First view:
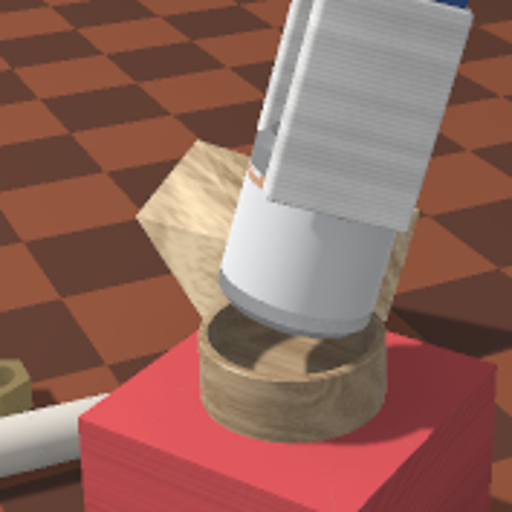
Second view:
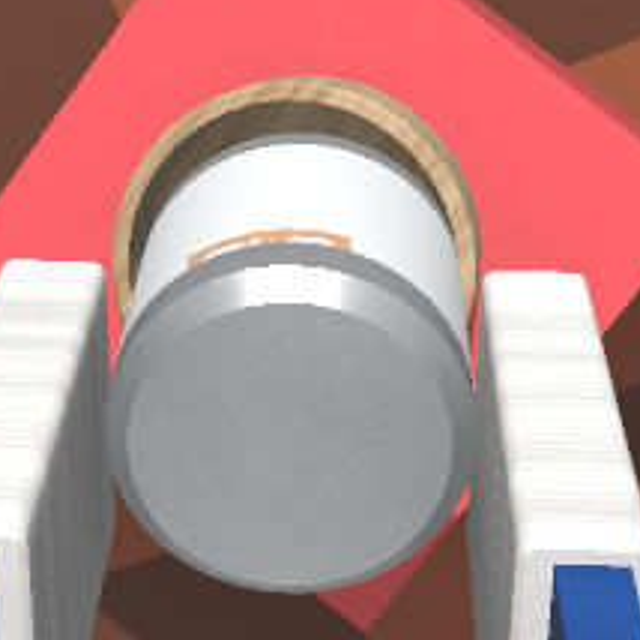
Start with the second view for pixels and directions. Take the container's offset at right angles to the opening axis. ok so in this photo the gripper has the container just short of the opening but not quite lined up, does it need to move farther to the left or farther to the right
farther to the left
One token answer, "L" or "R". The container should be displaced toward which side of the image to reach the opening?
L
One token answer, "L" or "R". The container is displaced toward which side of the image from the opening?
R
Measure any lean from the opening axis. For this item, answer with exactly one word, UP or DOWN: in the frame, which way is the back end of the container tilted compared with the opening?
DOWN
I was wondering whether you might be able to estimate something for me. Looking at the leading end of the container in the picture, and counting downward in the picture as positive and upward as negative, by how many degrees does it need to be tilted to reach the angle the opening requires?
+16°
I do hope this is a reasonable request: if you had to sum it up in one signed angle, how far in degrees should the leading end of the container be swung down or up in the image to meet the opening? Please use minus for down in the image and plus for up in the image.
-16°
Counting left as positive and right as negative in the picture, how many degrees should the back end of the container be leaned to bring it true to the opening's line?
6°
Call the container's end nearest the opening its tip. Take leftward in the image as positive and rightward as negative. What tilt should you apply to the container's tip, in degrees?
-6°
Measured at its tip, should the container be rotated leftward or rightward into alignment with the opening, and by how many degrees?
Rightward, 6°
